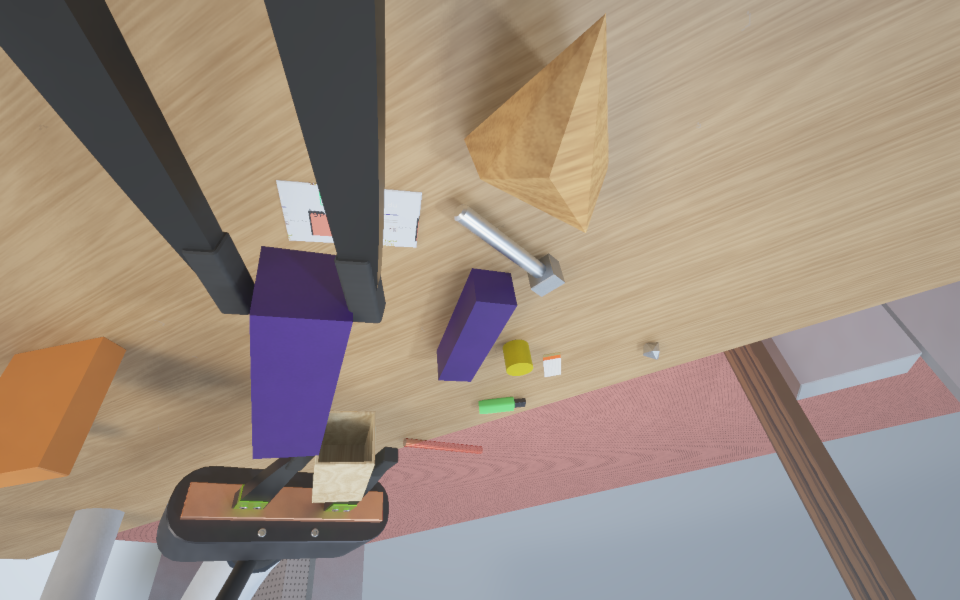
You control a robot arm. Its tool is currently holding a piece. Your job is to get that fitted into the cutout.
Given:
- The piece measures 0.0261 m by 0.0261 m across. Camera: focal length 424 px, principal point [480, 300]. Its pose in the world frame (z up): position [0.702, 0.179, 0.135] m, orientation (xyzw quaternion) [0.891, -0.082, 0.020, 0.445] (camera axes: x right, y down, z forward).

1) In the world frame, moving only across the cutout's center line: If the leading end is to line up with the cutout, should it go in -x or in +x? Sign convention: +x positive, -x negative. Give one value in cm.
2.42
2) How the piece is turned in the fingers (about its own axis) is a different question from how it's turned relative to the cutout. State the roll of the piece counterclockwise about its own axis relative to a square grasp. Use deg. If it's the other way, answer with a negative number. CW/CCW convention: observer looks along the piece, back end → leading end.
14.3
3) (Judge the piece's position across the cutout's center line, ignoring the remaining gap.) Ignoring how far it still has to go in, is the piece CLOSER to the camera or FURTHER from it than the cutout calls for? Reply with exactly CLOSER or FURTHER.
CLOSER
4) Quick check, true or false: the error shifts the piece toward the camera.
True
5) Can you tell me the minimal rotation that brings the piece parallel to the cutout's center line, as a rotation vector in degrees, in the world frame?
[1, 0, 3]
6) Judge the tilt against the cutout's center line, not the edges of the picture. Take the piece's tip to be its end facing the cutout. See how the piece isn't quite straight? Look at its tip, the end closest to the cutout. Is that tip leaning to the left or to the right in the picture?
Left
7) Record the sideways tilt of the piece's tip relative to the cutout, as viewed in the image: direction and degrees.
Left, 3.5°
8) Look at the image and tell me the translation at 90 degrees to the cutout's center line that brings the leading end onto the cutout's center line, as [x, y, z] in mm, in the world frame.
[24.2, -11.8, -7.6]
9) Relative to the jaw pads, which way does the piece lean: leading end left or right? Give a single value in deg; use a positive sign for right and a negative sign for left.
-18.0
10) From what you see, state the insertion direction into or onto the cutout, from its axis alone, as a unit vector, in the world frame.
[-0.43, -0.90, 0.03]
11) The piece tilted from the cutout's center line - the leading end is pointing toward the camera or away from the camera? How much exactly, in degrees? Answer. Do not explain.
Toward, 1.2 degrees
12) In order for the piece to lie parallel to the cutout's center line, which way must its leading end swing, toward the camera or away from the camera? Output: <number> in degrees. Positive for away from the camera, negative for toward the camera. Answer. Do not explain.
1.2
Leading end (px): [288, 428]
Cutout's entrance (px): [347, 436]
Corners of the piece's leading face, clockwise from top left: [260, 402], [320, 401], [318, 455], [252, 459]
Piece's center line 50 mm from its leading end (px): [295, 371]
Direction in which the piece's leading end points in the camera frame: [-0.36, 0.63, 0.69]
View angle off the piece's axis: 24.0 degrees
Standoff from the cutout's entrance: 2.78 cm
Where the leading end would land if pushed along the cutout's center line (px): [289, 451]
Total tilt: 3.7 degrees
